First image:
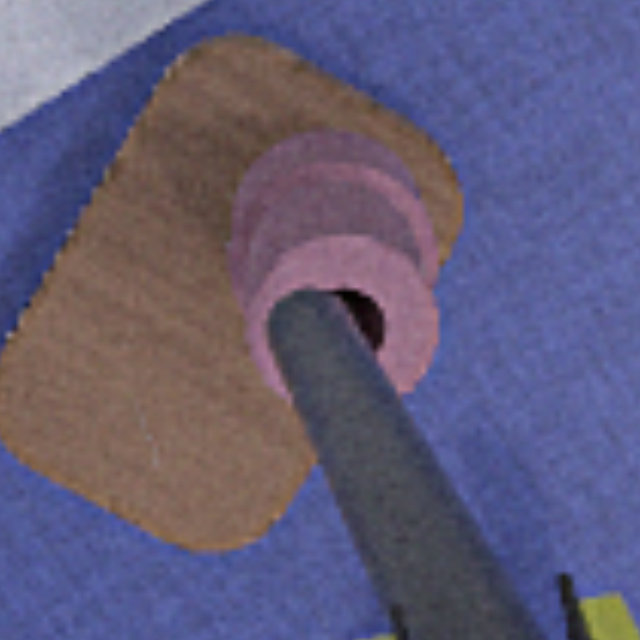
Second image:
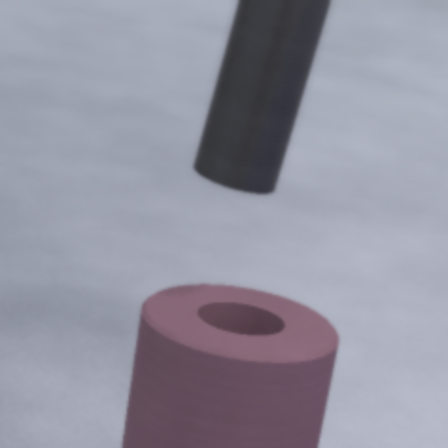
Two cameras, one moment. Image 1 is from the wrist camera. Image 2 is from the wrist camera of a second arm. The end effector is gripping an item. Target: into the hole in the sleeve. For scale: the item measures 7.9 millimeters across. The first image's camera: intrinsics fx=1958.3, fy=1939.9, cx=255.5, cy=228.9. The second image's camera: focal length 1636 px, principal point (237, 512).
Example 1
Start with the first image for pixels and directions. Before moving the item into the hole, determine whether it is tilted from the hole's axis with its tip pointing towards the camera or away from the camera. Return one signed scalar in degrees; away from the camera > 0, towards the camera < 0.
1
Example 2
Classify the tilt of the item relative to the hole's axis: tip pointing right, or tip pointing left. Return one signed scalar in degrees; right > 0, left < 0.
-7
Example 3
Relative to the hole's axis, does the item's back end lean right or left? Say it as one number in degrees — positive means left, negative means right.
-7
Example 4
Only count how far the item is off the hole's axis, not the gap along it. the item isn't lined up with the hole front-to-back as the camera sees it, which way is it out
forward, toward the camera
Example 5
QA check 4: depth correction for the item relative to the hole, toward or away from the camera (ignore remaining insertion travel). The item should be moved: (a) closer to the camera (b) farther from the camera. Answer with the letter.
b
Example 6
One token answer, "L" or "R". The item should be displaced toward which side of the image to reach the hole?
R
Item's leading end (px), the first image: (308, 329)
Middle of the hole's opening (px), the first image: (343, 328)
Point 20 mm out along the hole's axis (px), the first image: (353, 397)
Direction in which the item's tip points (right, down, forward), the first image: [-0.11, -0.22, 0.97]
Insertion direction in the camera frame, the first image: [0.00, -0.25, 0.97]
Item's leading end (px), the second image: (234, 177)
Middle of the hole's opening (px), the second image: (241, 318)
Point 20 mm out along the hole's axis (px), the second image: (277, 103)
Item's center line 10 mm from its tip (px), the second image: (264, 71)
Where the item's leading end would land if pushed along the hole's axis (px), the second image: (214, 298)
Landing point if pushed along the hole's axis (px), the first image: (305, 293)
